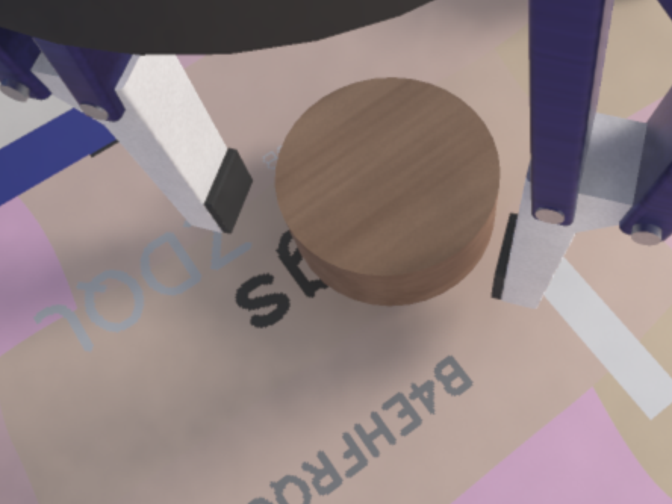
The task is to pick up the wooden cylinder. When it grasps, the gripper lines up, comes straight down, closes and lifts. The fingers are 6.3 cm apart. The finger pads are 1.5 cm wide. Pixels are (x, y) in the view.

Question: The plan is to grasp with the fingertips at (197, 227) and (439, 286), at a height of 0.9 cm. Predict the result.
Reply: A finger hits the wooden cylinder on the way in.
